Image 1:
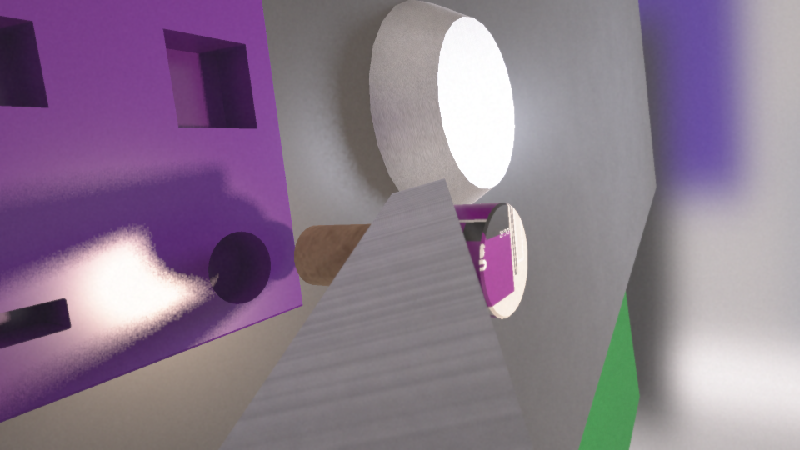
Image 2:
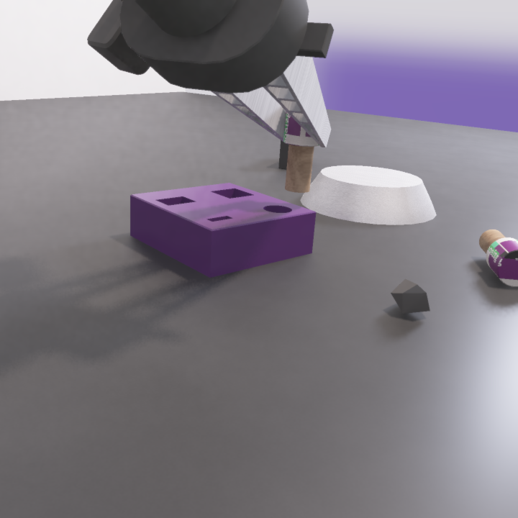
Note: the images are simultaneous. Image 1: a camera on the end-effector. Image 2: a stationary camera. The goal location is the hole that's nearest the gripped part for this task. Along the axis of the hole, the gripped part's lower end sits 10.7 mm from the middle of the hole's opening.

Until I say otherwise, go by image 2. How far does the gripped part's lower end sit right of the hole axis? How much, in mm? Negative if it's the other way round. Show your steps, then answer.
Leading end at (297, 189), hole at (277, 209)
Gap along the axis ≈ 10.7 mm
Pushed straight in, it lands at (295, 206)
Its miss has a component of 17.7 px right
Scale that way ≈ 1.58 px/mm
Offset = 17.7 / 1.58 = 11.2 mm
=> 11.2
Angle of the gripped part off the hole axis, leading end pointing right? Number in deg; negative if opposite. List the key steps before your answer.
Leading end at (297, 189)
30 mm back along its center line: (301, 142)
If it were straight, that would be at (301, 142)
The difference has a component of 0.5 px right
At about 1.62 px/mm, that's 0.5 / 1.62 = 0.3 mm
Its back end leans asin(0.3 / 30) = 1° that way, so its leading end points left
=> -1
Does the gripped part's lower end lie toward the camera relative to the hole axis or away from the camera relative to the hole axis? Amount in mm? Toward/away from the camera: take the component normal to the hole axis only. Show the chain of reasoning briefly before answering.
Image 2: leading end at (297, 189), hole at (277, 209)
Image 1: leading end at (316, 255), hole at (241, 267)
Let g be the gap along the axis, d the offset away from image 2's camera, and s the offset to the right in image 2
s ≈ 11.2 mm
In image 2 it looks 13.2 mm out along the axis: 0.97 g + 0.25 d = 13.2
In image 1 it looks -4.3 mm across the axis (down is positive): -0.87 d + 0.49 s = -4.3
Solving: g = 10.7 mm, d = 11.3 mm
=> 11.3 mm away
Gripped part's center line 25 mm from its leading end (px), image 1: (392, 257)
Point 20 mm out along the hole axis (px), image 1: (295, 270)
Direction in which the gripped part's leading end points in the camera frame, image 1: [-0.81, 0.02, 0.58]
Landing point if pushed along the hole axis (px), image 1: (289, 254)
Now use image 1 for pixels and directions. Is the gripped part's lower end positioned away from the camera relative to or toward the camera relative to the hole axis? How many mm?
15.4 mm away
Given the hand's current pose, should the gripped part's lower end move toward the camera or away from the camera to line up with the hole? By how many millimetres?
15.4 mm toward
